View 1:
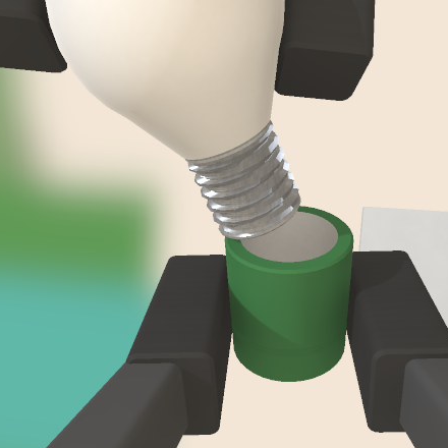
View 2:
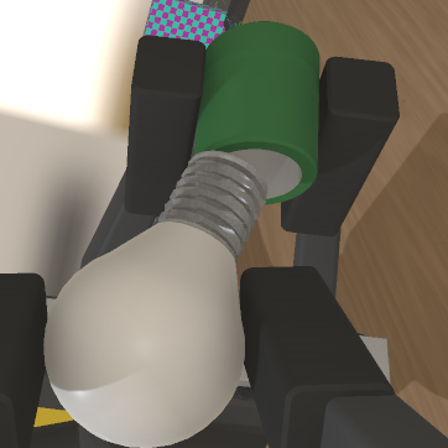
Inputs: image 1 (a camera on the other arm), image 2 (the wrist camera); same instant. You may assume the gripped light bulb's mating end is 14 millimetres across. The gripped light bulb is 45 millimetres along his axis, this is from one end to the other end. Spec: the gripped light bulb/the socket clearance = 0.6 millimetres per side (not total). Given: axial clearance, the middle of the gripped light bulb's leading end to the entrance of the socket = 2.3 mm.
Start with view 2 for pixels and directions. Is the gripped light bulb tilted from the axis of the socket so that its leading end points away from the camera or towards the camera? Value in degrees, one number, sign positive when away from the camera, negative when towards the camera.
3
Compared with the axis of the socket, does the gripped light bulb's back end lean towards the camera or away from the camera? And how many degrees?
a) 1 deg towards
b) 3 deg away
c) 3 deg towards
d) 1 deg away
c
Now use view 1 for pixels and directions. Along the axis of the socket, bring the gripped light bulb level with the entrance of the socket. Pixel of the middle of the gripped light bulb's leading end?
(261, 227)
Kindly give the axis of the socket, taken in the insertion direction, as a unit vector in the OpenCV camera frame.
[0.03, 0.80, 0.60]
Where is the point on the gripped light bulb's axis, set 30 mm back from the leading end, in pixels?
(173, 17)
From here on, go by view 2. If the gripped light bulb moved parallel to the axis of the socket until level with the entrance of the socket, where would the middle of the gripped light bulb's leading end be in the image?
(229, 165)
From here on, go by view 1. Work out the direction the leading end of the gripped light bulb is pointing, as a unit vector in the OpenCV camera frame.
[0.36, 0.75, 0.56]
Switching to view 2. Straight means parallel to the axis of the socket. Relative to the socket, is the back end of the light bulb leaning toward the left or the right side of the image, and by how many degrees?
Toward the left side, 19 degrees
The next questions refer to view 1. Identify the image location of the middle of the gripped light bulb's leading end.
(260, 215)
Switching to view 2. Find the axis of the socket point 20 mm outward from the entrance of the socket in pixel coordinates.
(247, 289)
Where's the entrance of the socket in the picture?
(253, 176)
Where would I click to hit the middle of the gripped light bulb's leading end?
(228, 178)
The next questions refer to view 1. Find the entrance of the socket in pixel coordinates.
(288, 234)
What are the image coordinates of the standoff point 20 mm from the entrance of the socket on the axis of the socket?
(288, 105)
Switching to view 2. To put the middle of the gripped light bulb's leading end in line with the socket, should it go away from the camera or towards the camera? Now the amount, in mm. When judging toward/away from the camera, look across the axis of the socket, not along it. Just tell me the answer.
away, 2.9 mm
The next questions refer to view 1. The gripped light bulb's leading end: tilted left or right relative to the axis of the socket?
right
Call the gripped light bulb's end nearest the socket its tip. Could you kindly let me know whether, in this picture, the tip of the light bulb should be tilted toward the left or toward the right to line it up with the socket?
The tip should be tilted toward the left.
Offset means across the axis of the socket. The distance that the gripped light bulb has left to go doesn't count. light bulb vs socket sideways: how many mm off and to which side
4.3 mm, left
